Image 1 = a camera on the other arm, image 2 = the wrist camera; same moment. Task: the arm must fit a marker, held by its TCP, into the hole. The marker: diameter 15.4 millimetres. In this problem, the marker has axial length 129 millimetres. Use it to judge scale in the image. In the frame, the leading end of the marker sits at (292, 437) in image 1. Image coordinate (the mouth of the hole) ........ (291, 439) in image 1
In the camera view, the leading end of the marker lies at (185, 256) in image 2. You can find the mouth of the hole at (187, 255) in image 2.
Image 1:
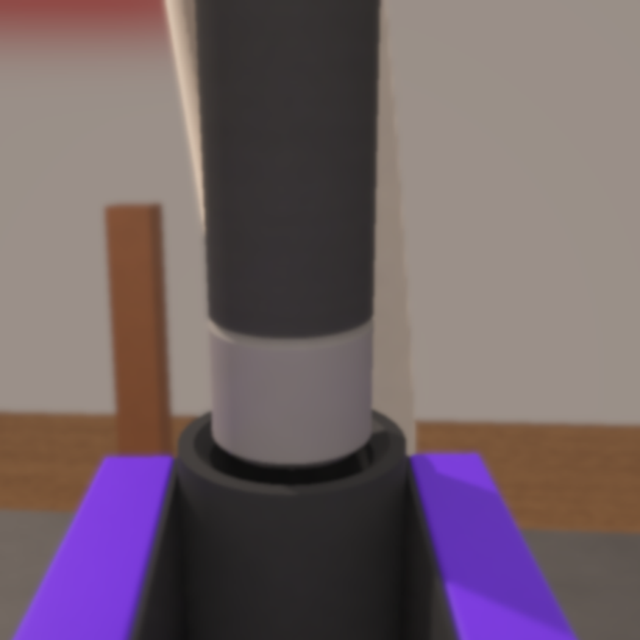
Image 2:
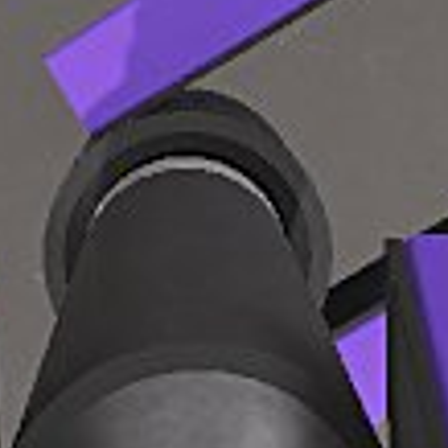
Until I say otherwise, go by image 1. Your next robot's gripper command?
It's lined up and straight, so push it straight in.
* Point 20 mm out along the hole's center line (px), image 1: (289, 238)
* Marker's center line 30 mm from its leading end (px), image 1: (288, 122)
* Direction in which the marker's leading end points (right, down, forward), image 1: [0.01, 0.93, 0.37]
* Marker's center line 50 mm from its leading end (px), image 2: (189, 342)
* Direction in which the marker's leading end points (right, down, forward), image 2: [0.00, -0.02, 1.00]
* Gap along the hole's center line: 0.2 mm
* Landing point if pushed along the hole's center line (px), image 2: (185, 256)
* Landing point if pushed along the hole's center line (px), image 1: (292, 438)
